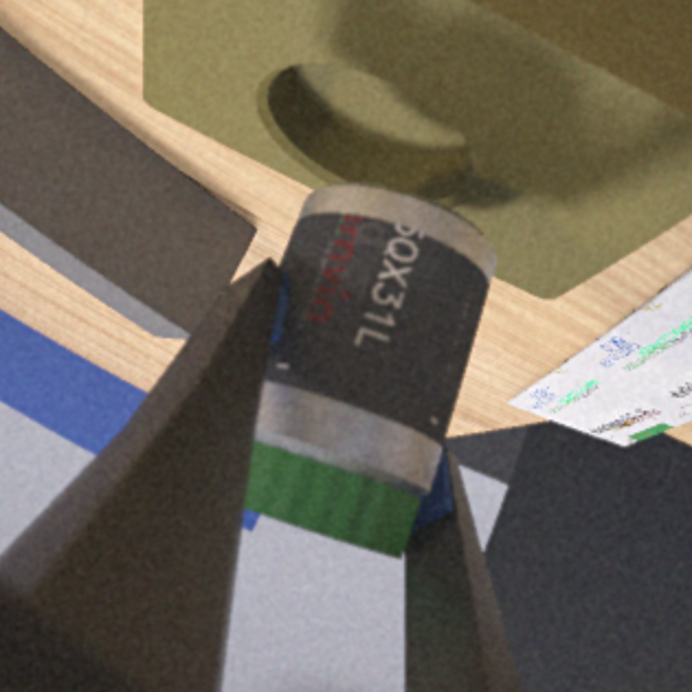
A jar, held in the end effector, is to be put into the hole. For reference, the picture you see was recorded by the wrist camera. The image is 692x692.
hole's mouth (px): (364, 144)
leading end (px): (401, 228)
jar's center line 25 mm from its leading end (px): (364, 338)
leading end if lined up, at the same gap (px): (336, 202)
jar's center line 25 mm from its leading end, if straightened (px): (356, 333)
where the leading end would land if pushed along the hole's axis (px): (426, 169)
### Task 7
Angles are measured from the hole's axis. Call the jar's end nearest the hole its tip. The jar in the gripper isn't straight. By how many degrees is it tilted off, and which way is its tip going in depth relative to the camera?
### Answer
2°, tip toward the camera
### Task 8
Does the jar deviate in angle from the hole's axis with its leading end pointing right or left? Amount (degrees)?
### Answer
4 degrees left
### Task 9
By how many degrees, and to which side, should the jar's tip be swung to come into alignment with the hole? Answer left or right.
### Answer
4 degrees, right
